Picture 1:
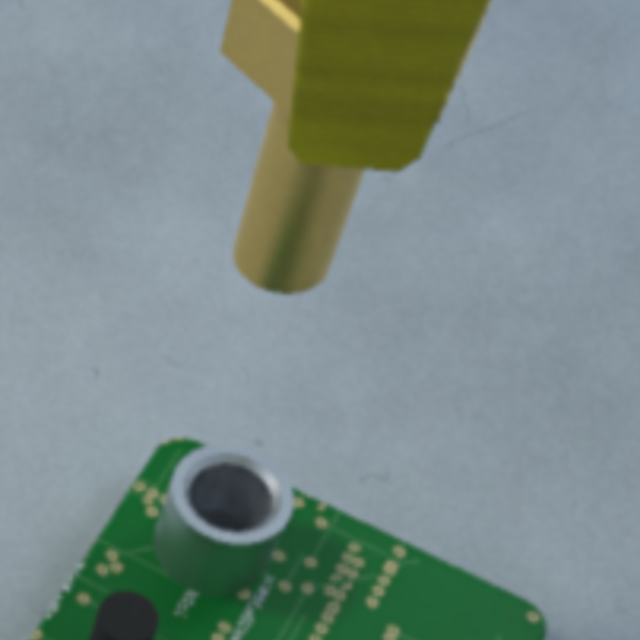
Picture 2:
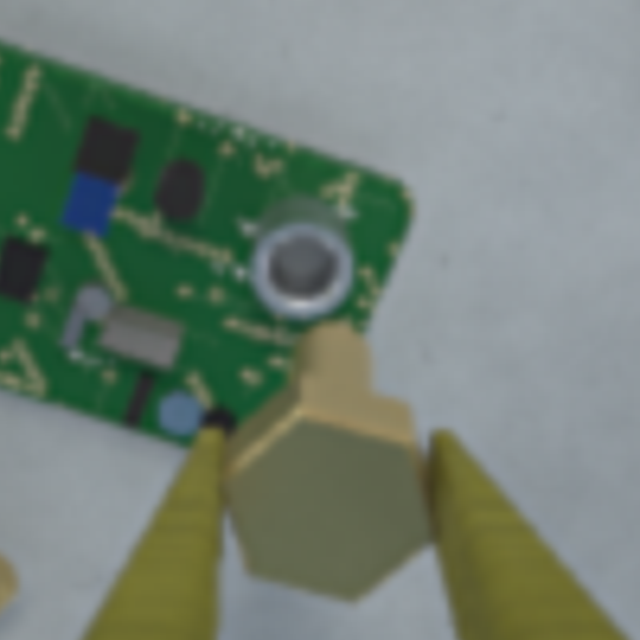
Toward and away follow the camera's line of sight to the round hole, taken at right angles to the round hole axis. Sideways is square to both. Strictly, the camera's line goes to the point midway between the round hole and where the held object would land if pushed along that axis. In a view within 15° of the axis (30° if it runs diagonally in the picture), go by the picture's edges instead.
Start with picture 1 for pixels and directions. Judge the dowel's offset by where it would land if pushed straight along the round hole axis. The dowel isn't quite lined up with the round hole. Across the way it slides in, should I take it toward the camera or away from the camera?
toward
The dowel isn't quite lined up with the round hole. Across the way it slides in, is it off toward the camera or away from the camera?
away
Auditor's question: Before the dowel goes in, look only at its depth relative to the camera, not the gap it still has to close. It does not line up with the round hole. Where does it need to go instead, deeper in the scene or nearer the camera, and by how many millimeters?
Nearer the camera, 2 mm
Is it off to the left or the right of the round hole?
left
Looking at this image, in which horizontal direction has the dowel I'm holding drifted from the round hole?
To the left.
